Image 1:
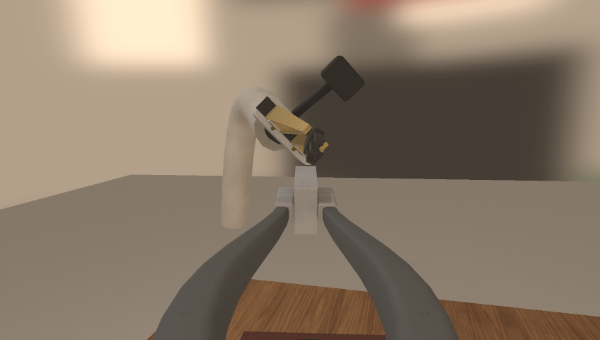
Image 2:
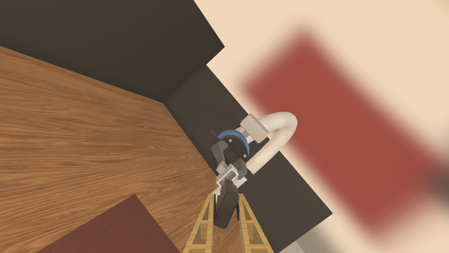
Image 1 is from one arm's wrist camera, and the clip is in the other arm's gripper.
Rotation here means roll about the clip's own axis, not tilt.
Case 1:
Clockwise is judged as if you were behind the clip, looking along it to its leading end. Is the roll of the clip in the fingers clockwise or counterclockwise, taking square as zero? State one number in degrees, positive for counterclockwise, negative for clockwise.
-23
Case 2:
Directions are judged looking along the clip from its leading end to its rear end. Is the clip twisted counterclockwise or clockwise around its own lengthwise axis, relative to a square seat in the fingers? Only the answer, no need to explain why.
counterclockwise
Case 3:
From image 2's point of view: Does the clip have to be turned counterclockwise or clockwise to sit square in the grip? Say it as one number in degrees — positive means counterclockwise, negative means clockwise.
23
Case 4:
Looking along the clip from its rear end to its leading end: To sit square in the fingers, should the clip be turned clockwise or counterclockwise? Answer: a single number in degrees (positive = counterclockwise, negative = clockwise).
23
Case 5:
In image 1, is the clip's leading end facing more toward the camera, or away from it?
toward
